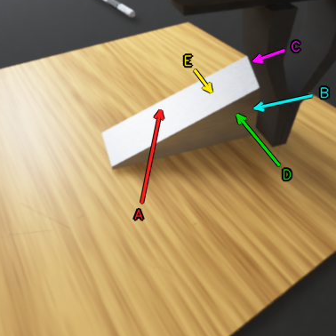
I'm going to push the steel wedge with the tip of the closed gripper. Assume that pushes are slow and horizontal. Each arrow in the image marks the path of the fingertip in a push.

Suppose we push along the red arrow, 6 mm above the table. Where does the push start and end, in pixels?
From (141, 202) to (160, 111)

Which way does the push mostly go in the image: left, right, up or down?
up

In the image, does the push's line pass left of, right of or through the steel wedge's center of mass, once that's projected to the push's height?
Left of it

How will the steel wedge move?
It slides, and turns clockwise by about 45° (seen from above).
